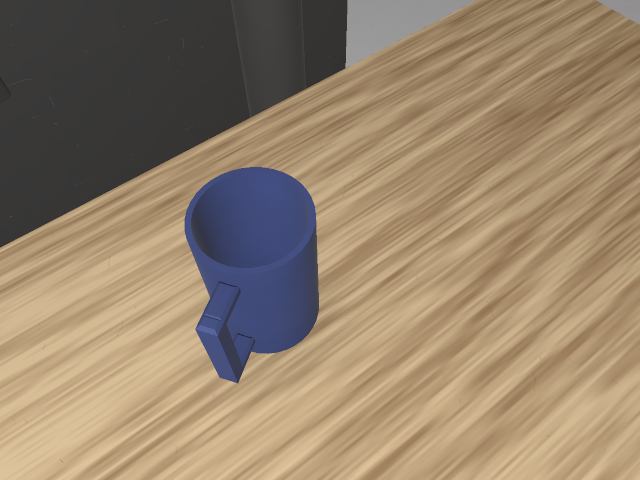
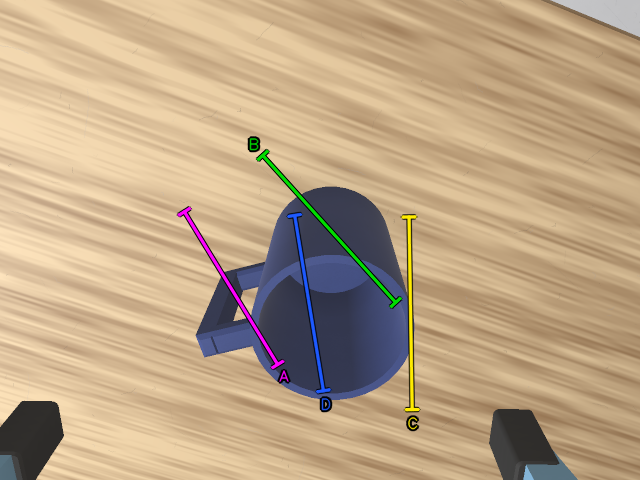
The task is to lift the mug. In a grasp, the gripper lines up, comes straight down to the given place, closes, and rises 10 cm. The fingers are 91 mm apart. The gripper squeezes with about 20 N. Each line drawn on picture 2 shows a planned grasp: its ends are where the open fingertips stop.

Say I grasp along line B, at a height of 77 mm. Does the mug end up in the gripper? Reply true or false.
false
